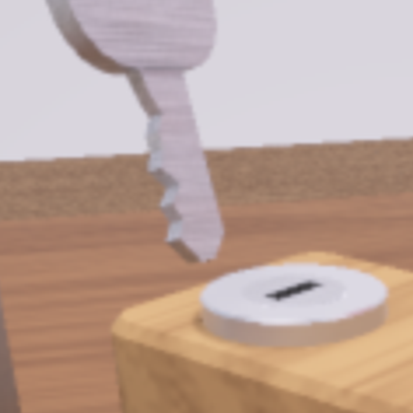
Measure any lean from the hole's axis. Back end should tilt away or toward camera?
toward
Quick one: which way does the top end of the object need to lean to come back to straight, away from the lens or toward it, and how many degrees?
Toward the lens, 19°
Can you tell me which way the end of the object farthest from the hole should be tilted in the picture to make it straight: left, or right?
Right
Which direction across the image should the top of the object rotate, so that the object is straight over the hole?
Right
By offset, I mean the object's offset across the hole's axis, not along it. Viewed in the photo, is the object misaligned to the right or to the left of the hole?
Left
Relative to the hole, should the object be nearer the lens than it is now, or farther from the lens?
Farther
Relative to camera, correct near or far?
Far
